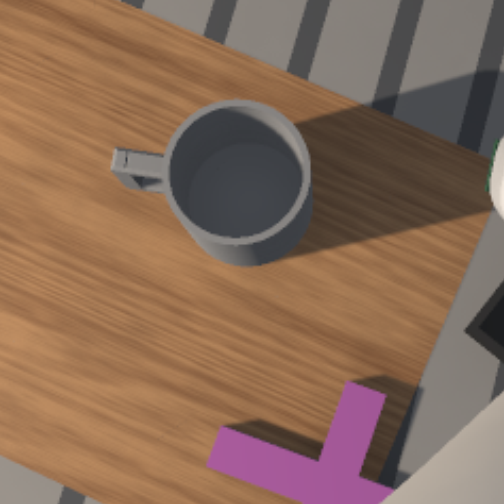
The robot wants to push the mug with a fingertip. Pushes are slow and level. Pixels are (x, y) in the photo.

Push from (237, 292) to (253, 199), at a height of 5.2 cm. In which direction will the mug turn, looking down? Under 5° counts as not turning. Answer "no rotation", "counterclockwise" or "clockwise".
counterclockwise
